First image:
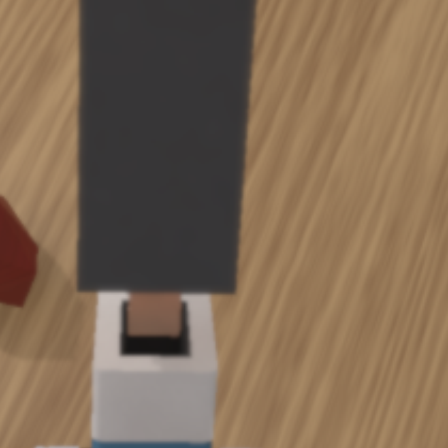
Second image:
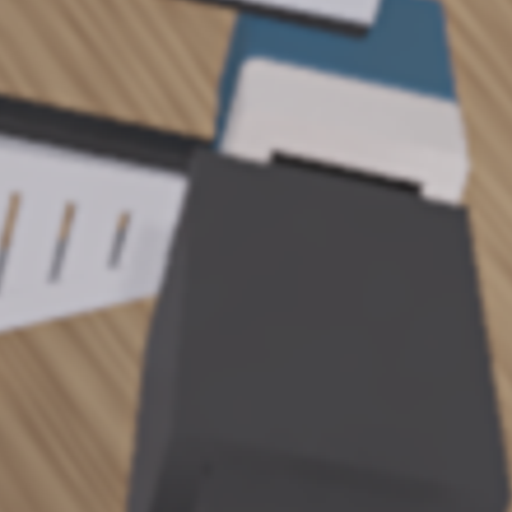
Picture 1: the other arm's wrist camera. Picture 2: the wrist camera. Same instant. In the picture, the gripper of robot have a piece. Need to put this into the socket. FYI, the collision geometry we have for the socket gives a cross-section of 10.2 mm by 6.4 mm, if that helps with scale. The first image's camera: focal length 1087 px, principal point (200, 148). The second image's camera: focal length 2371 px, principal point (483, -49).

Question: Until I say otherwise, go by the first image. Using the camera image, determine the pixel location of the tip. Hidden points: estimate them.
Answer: (153, 313)

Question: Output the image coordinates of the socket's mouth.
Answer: (154, 327)

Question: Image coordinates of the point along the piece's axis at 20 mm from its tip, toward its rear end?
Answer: (160, 133)

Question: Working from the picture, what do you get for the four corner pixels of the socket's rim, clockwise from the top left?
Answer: (125, 302), (183, 303), (186, 354), (124, 353)

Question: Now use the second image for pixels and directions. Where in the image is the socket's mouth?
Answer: (335, 211)

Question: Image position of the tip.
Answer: (304, 221)

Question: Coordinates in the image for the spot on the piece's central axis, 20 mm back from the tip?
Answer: (306, 372)

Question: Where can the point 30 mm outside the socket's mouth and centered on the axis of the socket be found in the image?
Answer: (343, 446)

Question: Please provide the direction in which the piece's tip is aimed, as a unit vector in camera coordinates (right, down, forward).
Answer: [-0.08, -0.36, 0.93]

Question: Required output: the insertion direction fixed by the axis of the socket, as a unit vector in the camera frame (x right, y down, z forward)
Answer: [-0.07, -0.35, 0.93]

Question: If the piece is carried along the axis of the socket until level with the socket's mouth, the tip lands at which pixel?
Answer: (304, 200)

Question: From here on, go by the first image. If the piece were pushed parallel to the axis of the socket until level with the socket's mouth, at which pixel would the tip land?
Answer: (152, 339)

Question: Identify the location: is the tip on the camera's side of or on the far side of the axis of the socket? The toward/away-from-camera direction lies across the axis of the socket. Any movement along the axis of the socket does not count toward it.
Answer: camera's side

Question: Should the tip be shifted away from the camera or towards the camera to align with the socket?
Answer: away

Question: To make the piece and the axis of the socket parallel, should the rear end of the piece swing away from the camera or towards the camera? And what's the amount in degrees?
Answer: 0°

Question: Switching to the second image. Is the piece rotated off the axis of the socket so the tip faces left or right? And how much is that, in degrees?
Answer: 0°

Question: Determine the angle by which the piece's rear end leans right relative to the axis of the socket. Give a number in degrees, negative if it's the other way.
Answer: 0
